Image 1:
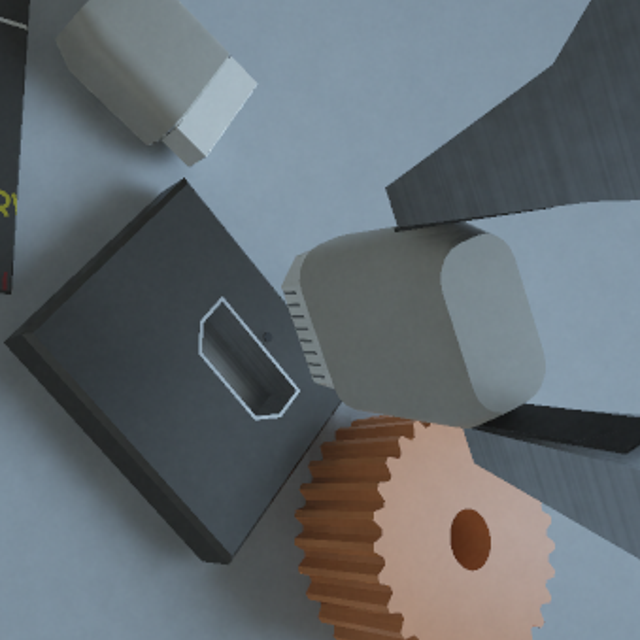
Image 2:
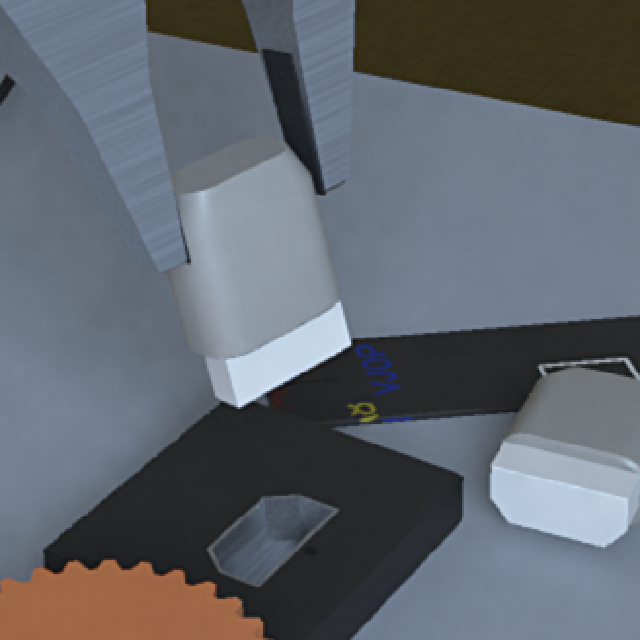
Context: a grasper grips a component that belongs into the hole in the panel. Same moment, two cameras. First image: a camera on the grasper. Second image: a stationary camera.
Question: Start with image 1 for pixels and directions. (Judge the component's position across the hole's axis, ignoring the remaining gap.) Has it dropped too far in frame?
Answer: No
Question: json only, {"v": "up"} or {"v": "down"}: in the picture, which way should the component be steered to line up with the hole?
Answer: {"v": "down"}
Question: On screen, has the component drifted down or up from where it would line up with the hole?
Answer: Up
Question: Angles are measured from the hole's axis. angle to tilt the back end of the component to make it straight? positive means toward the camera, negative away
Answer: -10°
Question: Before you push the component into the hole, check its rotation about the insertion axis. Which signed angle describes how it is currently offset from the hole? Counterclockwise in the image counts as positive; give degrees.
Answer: -20°
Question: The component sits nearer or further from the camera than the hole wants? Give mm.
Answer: Nearer, 3.9 mm.
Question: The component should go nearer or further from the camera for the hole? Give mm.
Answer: Further, 3.9 mm.
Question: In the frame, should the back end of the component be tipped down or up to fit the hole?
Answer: up
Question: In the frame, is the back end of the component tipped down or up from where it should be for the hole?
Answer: down
